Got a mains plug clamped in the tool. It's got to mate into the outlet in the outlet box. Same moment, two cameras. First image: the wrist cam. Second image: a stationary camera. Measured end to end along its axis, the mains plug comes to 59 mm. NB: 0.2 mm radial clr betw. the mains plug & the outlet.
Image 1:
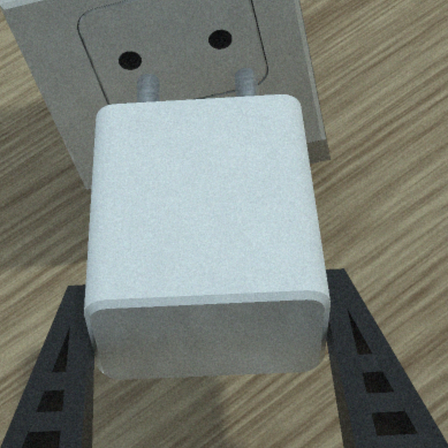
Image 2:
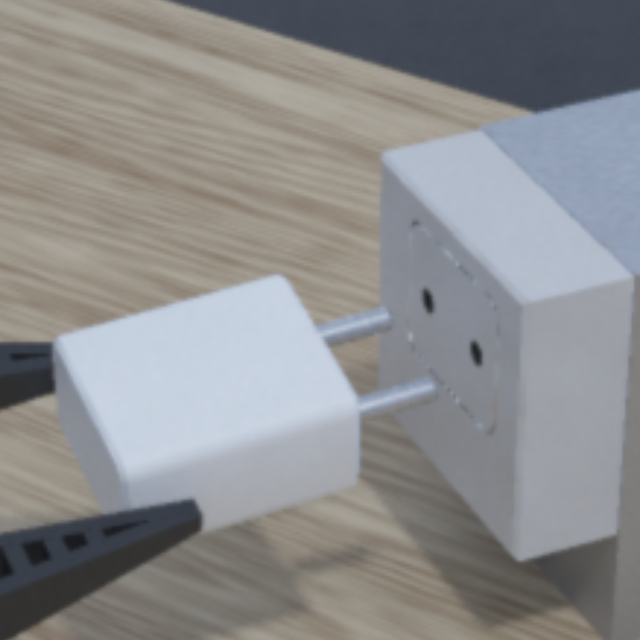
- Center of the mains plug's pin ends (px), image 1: [196, 77]
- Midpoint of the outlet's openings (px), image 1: [174, 50]
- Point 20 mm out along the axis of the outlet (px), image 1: [177, 113]
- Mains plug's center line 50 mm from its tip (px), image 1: [206, 290]
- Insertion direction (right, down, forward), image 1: [-0.02, -0.70, 0.71]
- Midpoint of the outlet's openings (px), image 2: [451, 326]
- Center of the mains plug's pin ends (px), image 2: [411, 352]
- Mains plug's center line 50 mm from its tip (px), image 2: [141, 431]
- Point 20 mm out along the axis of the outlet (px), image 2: [348, 352]
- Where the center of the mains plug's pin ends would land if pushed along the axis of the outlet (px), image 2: [462, 339]
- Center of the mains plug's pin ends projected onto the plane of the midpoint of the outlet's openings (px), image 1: [194, 47]
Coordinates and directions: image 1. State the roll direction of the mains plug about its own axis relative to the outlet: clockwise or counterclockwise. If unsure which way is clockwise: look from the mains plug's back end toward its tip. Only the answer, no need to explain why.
Clockwise
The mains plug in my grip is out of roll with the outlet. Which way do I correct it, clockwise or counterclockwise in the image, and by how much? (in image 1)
Counterclockwise, by 11°.
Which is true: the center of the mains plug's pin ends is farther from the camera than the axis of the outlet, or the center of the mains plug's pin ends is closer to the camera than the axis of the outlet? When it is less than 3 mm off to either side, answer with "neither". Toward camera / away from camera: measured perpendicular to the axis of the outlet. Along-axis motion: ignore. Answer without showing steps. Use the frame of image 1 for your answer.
neither
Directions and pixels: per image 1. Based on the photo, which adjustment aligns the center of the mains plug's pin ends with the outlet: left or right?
Left
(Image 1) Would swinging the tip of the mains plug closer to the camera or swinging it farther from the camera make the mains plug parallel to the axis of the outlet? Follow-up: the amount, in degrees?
Farther, 4°
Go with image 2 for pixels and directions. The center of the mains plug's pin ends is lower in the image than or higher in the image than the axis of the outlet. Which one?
Lower
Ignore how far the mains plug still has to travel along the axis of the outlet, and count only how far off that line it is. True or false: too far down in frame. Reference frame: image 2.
True
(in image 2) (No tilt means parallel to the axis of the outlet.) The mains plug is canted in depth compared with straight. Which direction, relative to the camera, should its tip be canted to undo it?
Away from the camera
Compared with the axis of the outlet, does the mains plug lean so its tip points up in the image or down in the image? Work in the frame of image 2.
Up
